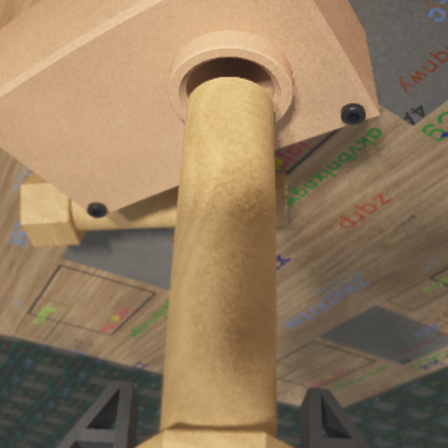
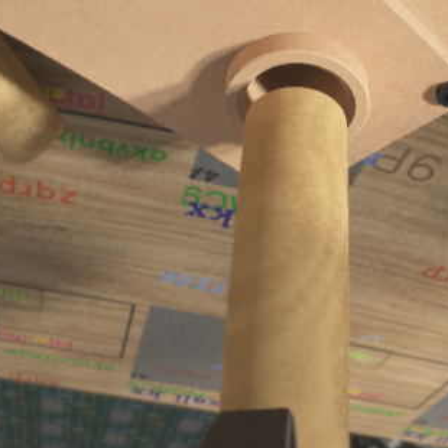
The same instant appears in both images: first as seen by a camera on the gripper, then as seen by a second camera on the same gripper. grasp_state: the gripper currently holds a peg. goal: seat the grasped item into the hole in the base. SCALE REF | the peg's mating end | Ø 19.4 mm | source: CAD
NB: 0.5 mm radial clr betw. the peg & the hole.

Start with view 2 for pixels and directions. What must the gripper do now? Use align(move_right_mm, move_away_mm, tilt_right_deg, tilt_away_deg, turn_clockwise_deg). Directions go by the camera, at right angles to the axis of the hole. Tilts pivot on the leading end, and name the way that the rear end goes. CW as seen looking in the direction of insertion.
align(-0.1, -0.2, 0, 0, 0)
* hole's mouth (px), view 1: (230, 95)
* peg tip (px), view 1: (230, 108)
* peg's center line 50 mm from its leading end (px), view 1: (222, 304)
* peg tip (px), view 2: (295, 124)
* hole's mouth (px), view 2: (296, 107)
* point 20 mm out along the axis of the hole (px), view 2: (292, 181)
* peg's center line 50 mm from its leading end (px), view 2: (286, 351)
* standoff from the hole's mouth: 4.7 mm
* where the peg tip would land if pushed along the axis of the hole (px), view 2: (296, 107)
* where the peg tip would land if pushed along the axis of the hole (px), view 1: (230, 94)
